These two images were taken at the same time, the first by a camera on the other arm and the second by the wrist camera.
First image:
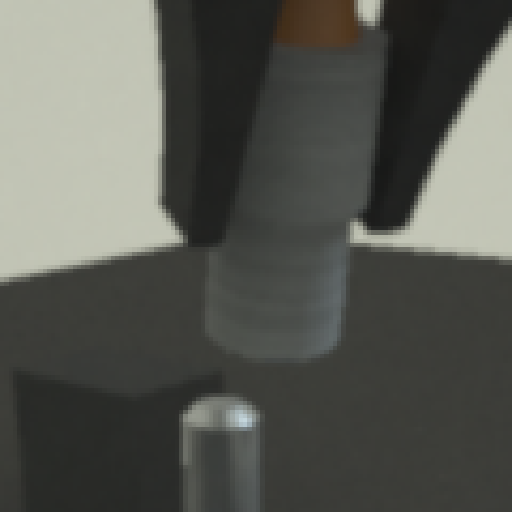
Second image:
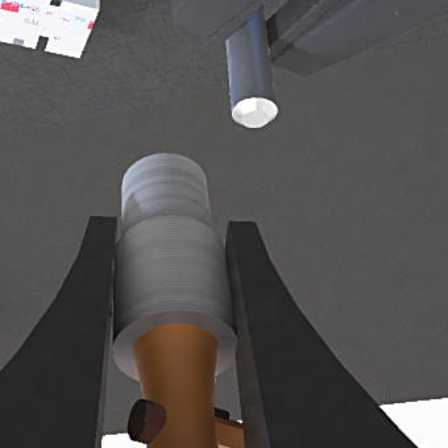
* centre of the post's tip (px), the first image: x=221, y=403
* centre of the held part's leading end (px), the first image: x=271, y=331
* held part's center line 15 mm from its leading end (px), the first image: x=287, y=174
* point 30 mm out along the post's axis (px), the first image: x=215, y=5
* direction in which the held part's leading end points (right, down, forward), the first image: [-0.10, 0.89, 0.45]
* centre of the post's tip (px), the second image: x=255, y=119
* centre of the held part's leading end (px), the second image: x=164, y=184
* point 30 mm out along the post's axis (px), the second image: x=280, y=350
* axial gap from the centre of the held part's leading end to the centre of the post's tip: 2 mm
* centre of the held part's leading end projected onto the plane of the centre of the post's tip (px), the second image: x=164, y=174
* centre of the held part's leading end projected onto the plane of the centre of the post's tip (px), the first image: x=271, y=348
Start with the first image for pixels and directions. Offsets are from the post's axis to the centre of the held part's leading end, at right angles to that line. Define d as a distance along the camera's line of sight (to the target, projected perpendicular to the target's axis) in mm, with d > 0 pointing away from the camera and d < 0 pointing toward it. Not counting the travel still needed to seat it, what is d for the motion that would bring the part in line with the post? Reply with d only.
-17
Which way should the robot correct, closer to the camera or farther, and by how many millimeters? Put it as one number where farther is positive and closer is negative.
-17 mm
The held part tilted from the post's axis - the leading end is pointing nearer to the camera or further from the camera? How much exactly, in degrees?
15° further
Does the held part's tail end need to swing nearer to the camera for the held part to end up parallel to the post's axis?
no
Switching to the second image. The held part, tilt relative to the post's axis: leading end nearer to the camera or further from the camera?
further
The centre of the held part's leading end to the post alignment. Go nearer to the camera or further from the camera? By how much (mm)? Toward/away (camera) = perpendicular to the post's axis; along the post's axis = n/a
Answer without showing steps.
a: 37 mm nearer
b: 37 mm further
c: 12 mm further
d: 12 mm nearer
d
